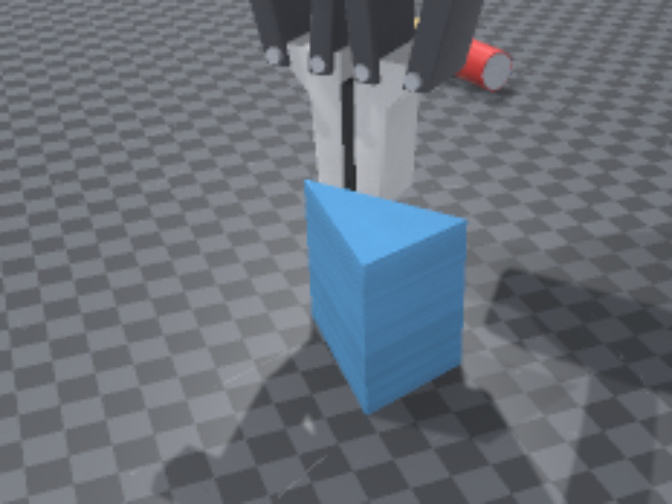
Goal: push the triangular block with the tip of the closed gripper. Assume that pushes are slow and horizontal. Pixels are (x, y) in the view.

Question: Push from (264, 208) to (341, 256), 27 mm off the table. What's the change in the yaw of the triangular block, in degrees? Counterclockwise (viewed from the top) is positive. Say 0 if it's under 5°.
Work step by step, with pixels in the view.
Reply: In the view, it goes mostly right.
The center of mass is at (377, 294). Projected to the push's height, it's at (377, 277).
The push's line passes through the center of mass.
Pushing right, through the center of mass, slides it with almost no turn.
Answer: 0
